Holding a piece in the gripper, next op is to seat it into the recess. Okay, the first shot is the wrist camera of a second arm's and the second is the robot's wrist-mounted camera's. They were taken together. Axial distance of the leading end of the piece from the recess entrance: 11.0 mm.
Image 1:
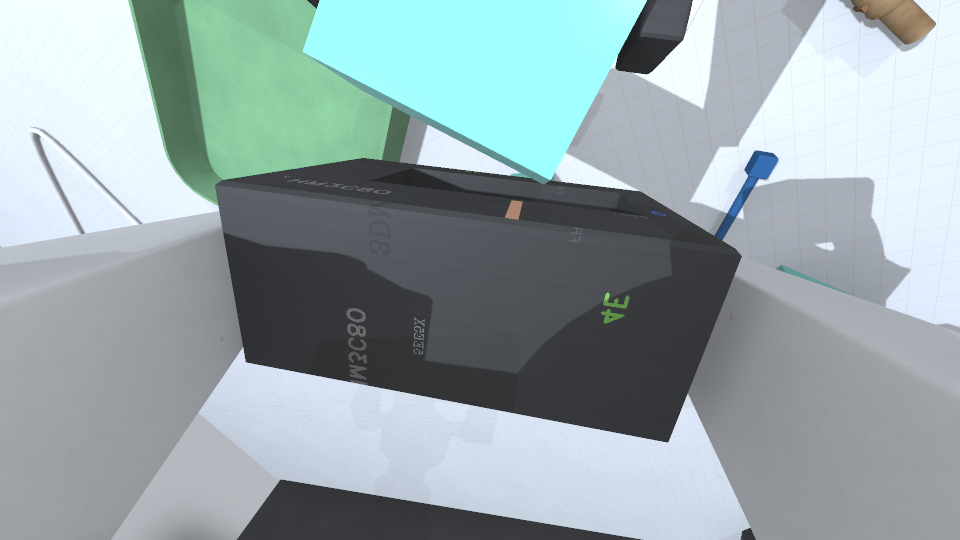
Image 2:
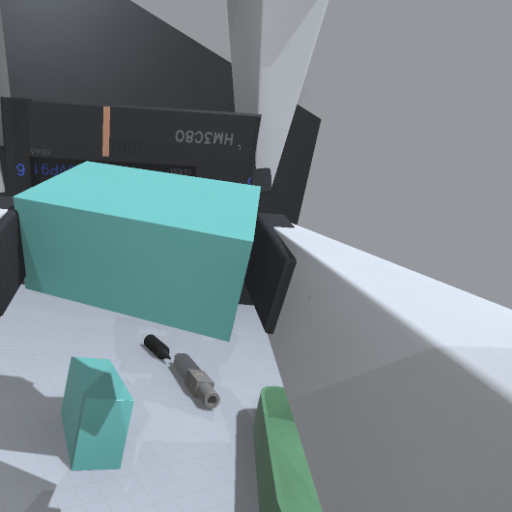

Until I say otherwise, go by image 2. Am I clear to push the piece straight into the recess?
No. Tilt the piece's rear end 20° right and 8° up in the image, pivoting on its leading end. Shift the piece 16.7 mm left and 1.3 mm up in the image. Then guide it straight in.

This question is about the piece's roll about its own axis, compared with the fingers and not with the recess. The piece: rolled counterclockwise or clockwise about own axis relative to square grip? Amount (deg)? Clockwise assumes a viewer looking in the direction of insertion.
0°

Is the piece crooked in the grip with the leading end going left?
no
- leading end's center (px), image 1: [440, 128]
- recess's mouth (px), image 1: [509, 187]
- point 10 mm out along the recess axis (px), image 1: [515, 141]
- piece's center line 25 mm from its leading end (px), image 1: [492, 12]
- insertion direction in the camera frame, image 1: [-0.10, 0.92, 0.37]
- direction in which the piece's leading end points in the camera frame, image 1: [-0.45, 0.86, 0.23]
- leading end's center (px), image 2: [164, 212]
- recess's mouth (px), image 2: [112, 202]
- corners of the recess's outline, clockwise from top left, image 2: [28, 156], [196, 166], [188, 244], [32, 236]
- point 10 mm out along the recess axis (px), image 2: [110, 208]
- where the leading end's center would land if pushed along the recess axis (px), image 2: [161, 205]
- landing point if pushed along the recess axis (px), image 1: [438, 178]

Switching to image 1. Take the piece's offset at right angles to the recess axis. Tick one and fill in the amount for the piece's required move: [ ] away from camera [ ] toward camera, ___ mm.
Toward camera, 2.9 mm

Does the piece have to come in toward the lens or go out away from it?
in

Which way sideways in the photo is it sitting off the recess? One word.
left

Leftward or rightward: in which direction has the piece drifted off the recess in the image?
Leftward
